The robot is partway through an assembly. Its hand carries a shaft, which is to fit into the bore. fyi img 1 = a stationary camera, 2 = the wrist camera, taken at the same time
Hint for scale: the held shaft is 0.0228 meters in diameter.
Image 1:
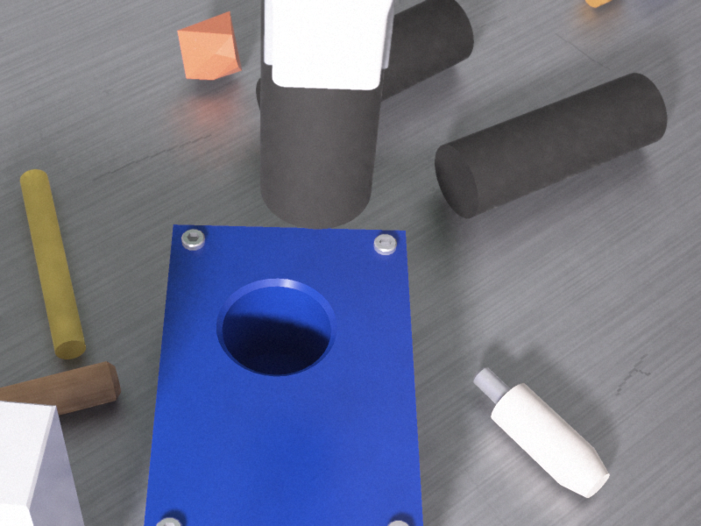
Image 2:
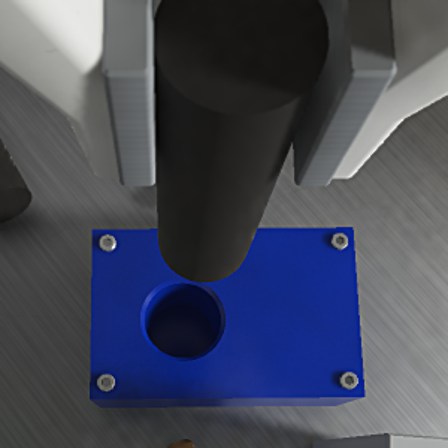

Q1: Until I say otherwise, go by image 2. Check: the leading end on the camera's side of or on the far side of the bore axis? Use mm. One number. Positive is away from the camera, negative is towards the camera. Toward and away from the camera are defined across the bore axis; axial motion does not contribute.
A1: 8
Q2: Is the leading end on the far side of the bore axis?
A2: Yes
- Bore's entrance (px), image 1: [276, 325]
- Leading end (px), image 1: [316, 186]
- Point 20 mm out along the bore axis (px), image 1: [278, 274]
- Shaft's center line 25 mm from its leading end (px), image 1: [320, 97]
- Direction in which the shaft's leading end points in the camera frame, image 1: [-0.06, 0.63, 0.78]
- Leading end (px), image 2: [203, 238]
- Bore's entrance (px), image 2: [182, 319]
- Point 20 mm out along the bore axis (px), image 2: [185, 303]
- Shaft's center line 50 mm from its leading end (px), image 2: [224, 121]
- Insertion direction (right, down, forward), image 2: [0.00, 0.17, 0.98]
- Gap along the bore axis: 54 mm
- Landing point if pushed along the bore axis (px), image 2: [193, 298]
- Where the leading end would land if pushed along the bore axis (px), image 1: [307, 338]
